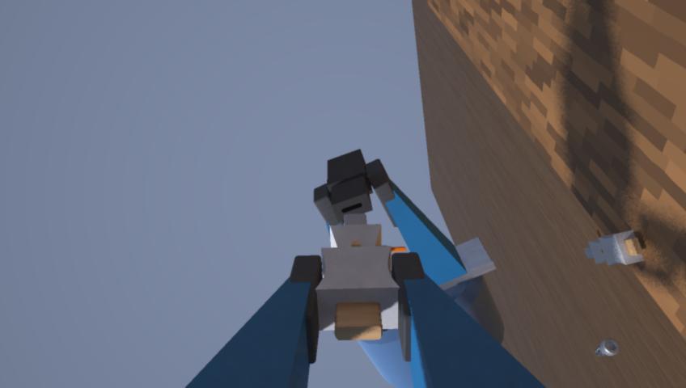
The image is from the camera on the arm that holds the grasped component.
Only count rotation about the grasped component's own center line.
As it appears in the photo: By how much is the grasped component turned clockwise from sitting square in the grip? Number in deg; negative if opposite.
0
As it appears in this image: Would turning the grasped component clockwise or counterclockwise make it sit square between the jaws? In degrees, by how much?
0°
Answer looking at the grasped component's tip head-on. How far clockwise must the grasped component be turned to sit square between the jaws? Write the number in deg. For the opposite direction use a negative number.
0
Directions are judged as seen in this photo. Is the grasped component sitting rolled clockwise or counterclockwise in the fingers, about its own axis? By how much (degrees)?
0°
